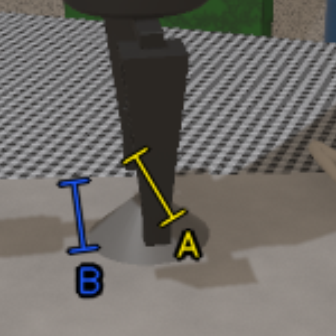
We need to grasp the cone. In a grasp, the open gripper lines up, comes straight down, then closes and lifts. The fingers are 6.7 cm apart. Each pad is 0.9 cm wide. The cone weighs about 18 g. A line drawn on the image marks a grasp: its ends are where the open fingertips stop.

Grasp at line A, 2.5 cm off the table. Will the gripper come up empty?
Yes
